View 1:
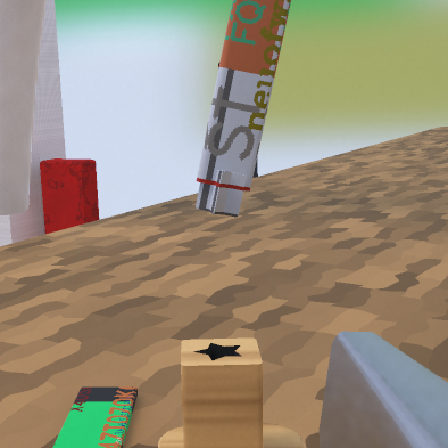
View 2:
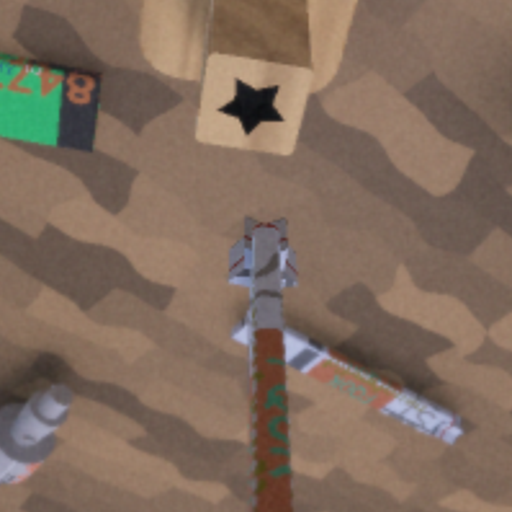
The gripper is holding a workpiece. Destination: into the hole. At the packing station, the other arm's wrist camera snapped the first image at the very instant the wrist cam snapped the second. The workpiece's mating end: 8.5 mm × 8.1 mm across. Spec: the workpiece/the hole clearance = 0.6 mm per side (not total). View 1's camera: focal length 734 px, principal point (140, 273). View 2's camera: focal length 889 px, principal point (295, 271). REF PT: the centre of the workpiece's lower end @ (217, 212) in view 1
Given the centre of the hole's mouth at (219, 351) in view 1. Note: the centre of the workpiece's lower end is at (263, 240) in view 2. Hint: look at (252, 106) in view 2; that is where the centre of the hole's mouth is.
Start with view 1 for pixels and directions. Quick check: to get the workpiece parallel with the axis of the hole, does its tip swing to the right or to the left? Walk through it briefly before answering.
Tip at (217, 212)
30 mm back along its center line: (250, 54)
If it were straight, that would be at (213, 51)
The difference has a component of 36.7 px to the right
At about 5.43 px/mm, that's 36.7 / 5.43 = 6.8 mm
Its tail end leans asin(6.8 / 30) = 13° that way, so its tip points to the left
So: right
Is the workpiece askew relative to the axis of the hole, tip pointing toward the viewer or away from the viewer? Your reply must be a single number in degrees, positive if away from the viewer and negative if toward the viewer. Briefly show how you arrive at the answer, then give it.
If it were straight, the workpiece would be seen about 80° from end-on
It's seen about 83° from end-on
Its tail end leans 83 - 80 = 3° away from the viewer, so its tip points toward the viewer
So: -3
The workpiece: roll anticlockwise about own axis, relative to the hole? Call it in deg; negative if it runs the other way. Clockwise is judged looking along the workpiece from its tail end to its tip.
6
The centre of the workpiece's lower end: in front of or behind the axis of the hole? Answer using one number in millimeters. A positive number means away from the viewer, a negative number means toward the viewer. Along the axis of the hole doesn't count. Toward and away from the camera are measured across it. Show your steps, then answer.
View 1: tip at (217, 212), hole at (219, 351)
View 2: tip at (263, 240), hole at (252, 106)
Let g be the gap along the axis, d the offset away from view 1's camera, and s the offset to the right in view 1
s ≈ 0.1 mm
In view 1 it looks 26.9 mm out along the axis: 0.94 g + 0.35 d = 26.9
In view 2 it looks 1.4 mm across the axis (right is positive): -0.98 d + 0.2 s = 1.4
Solving: g = 29.1 mm, d = -1.4 mm
So: -1.4
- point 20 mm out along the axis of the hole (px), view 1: (217, 256)
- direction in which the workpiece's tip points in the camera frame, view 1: [-0.18, 0.96, 0.22]
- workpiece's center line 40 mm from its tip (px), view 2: (268, 462)
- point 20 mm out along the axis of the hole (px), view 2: (252, 192)
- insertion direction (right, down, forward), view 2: [-0.03, -0.71, 0.71]
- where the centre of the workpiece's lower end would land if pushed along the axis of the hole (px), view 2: (262, 107)
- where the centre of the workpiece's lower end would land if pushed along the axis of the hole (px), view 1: (220, 353)
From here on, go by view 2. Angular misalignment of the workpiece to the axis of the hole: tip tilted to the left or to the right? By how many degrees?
0°
